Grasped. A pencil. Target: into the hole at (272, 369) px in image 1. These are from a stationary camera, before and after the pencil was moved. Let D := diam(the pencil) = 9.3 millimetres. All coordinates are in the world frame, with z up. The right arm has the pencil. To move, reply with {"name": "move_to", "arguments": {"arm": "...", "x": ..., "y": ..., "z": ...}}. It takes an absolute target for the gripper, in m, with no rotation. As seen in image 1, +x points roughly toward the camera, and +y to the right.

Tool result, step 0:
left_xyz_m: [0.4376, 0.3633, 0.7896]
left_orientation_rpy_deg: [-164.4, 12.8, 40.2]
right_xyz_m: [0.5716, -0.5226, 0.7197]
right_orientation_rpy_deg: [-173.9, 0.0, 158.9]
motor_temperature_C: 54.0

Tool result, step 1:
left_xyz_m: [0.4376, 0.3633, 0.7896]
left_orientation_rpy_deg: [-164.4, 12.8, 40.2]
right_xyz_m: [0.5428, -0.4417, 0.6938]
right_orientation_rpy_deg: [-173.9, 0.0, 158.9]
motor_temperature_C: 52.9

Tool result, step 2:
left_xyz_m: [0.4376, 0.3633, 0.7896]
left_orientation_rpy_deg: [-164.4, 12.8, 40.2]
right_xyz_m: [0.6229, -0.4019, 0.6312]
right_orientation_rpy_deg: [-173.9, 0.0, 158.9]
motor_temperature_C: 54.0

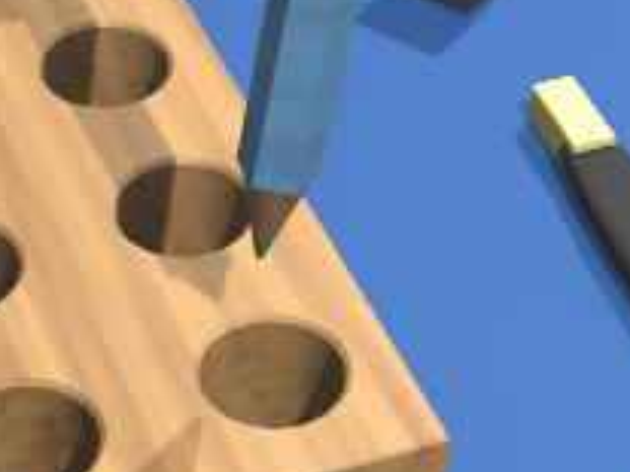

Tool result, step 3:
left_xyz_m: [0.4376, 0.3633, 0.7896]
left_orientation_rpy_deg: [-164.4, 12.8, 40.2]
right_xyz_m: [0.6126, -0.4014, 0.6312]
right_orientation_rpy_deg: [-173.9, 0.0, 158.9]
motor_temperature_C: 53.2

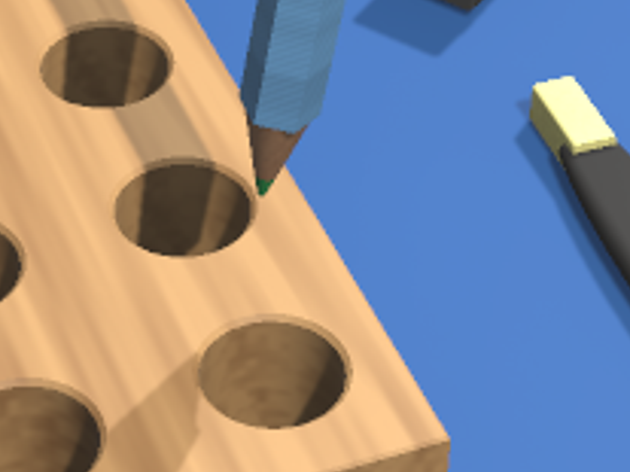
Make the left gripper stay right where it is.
{"name": "move_to", "arguments": {"arm": "left", "x": 0.4376, "y": 0.3633, "z": 0.7896}}
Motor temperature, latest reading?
53.2 C
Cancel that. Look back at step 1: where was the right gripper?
[0.5428, -0.4417, 0.6938]
